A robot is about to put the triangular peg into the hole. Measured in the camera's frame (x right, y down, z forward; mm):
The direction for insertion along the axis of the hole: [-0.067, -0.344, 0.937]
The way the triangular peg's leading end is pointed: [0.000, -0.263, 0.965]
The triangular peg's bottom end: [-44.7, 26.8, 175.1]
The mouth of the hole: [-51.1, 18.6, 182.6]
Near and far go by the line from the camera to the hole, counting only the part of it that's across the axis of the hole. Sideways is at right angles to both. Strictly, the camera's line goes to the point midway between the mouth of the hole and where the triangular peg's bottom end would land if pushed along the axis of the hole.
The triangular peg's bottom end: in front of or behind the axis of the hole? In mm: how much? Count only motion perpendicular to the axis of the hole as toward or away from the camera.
2 mm behind

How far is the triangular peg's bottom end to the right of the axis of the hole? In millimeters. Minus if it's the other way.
7

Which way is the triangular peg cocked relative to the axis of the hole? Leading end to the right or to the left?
right

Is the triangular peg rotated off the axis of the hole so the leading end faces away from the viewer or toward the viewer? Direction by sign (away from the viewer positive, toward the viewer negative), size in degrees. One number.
3
